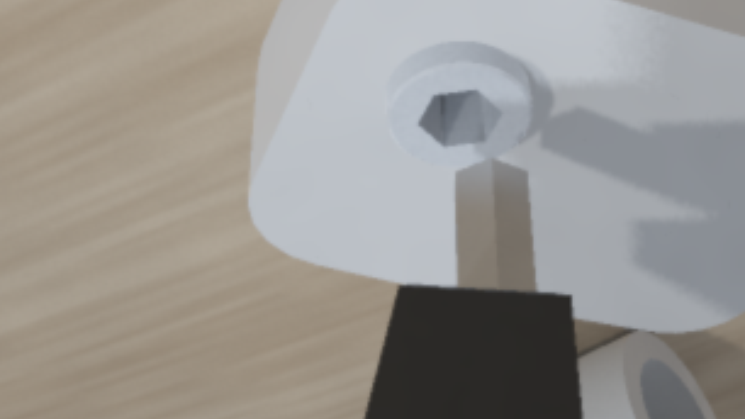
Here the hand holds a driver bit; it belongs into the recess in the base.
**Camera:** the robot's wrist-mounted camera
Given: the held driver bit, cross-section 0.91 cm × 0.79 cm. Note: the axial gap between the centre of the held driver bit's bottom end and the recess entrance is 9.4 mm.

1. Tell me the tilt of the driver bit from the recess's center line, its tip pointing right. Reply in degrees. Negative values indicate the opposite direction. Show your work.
Tip at (490, 181)
10 mm back along its center line: (494, 253)
If it were straight, that would be at (498, 251)
The difference has a component of 4.8 px left
At about 9.65 px/mm, that's 4.8 / 9.65 = 0.5 mm
Its rear end leans asin(0.5 / 10) = 3° that way, so its tip points right
Final answer: 3

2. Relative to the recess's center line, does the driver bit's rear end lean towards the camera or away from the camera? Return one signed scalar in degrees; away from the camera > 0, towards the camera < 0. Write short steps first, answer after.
If it were straight, the driver bit would be seen about 48° from end-on
It's seen about 49° from end-on
Its rear end leans 49 - 48 = 1° away from the camera, so its tip points towards the camera
Final answer: 1

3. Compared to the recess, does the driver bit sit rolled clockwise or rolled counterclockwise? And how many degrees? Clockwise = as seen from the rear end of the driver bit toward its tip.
22 degrees counterclockwise

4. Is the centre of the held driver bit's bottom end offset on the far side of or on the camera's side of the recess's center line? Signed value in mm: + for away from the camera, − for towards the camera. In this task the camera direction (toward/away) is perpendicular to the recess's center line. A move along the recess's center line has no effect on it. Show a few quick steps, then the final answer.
Tip at (490, 181), recess at (460, 118)
Gap along the axis ≈ 9.4 mm
Pushed straight in, it lands at (483, 121)
Its miss has a component of 5.0 px away from the camera
Scale that way ≈ 6.19 px/mm
Offset = 5.0 / 6.19 = 0.8 mm
Final answer: 0.8

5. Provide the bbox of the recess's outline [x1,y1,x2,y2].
[419, 90, 500, 146]

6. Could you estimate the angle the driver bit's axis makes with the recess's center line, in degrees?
3
